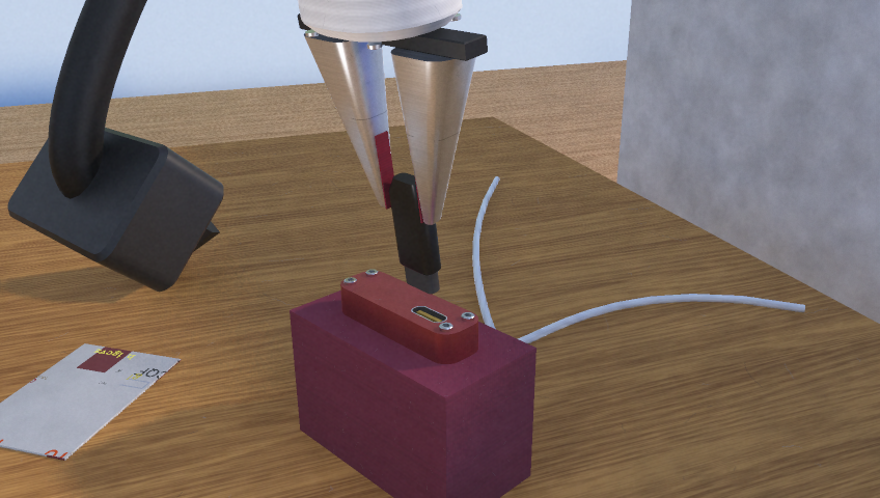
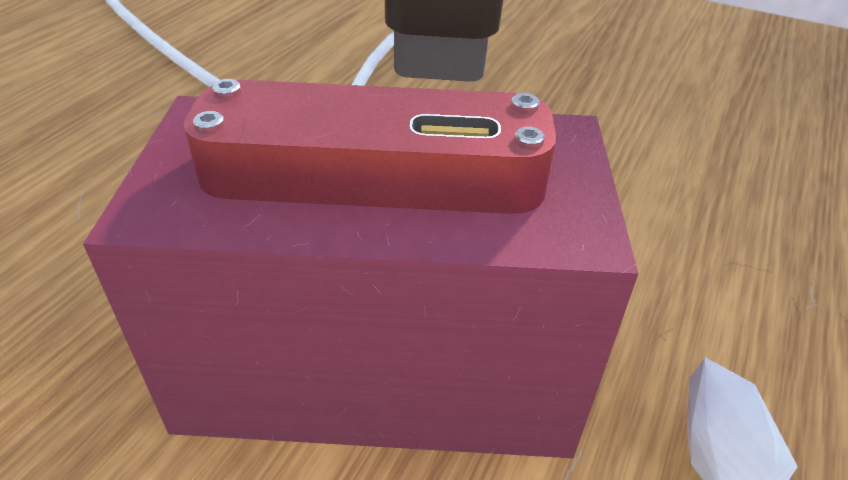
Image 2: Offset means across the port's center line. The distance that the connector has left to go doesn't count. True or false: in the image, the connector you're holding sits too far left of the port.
True

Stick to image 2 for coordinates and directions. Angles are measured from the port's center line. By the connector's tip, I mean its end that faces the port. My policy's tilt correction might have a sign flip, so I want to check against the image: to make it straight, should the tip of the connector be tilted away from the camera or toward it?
The tip should be tilted toward the camera.

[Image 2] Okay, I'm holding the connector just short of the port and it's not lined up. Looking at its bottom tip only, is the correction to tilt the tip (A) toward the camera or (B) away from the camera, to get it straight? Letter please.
A

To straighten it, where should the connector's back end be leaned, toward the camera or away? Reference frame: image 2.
It should be leaned away from the camera.
